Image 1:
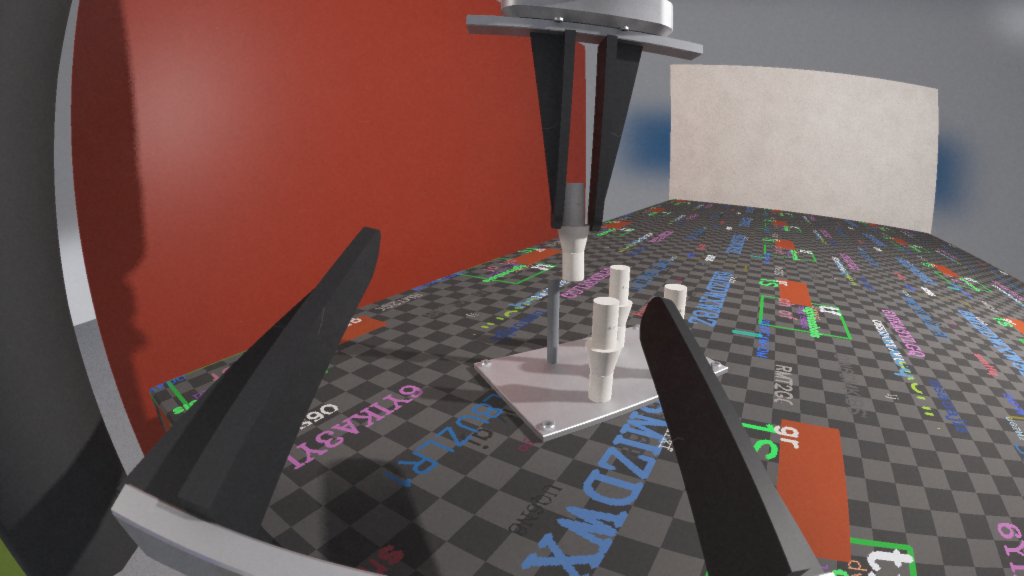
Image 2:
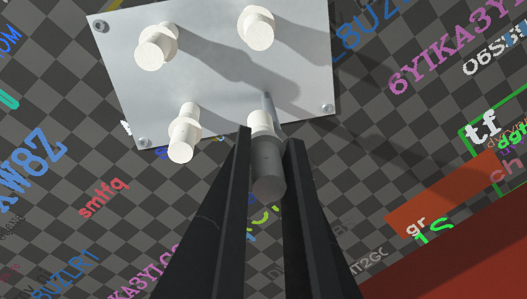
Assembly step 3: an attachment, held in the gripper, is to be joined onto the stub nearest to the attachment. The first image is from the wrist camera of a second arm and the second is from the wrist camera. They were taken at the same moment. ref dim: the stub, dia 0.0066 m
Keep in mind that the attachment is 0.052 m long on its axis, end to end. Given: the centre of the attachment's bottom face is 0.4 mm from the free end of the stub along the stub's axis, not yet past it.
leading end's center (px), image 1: (572, 279)
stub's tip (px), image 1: (553, 277)
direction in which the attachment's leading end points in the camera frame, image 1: [0.02, 0.97, 0.23]
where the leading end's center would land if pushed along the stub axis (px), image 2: (259, 120)
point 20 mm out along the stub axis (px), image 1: (554, 242)

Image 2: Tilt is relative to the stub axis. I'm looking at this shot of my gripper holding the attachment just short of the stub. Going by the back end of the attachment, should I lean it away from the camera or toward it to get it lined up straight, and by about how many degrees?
Toward the camera, 3°
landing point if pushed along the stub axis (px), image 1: (572, 280)

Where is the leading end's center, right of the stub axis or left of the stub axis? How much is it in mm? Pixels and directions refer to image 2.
left, 6 mm
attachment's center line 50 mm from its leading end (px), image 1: (573, 187)

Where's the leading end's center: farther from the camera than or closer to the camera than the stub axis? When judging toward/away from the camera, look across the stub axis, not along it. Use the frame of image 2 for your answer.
closer

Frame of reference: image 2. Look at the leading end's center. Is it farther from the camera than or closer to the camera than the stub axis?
closer
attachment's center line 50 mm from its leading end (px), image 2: (269, 185)
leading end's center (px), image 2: (259, 120)
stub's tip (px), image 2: (275, 134)
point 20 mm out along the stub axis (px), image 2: (281, 155)
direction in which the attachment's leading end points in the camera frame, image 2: [-0.08, -0.53, 0.85]
